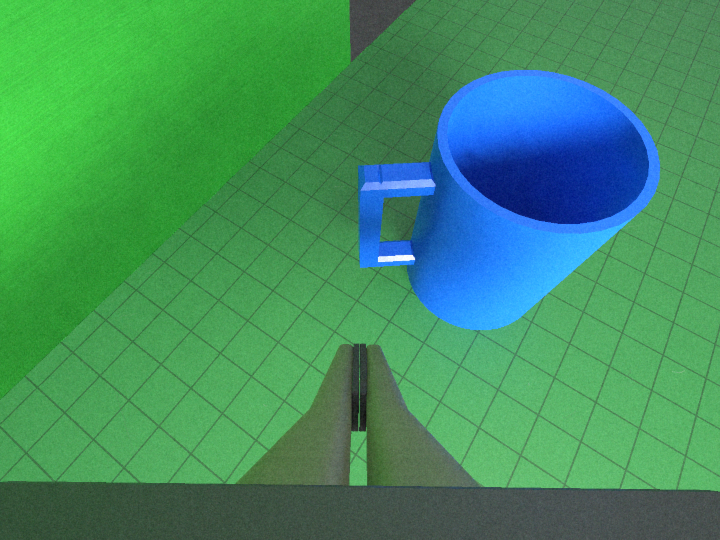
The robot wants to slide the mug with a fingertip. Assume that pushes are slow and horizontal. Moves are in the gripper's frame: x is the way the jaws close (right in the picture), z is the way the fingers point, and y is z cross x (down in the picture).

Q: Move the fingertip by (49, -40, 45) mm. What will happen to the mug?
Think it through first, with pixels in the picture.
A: The push goes from (359, 360) to (481, 213).
In the picture, it goes mostly up.
The center of mass is at (482, 227). Projected to the push's height, it's at (500, 194).
The push's line passes through the center of mass.
Pushing up, through the center of mass, slides it with almost no turn.
Answer: It slides along with almost no turn.

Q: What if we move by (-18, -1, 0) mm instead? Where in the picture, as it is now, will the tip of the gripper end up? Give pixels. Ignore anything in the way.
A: (304, 358)

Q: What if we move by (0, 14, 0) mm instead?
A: (359, 393)

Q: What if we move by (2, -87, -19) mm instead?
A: (372, 60)

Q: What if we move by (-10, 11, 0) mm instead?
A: (331, 385)
